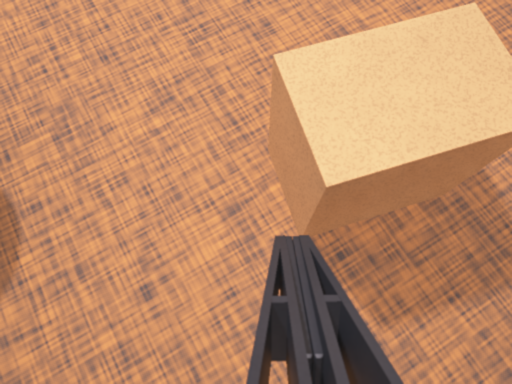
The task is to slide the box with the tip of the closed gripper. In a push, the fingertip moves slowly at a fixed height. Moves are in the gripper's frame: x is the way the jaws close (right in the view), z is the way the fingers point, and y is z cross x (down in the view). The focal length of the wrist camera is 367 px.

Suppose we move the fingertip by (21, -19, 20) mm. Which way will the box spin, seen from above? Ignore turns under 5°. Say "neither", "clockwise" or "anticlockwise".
neither
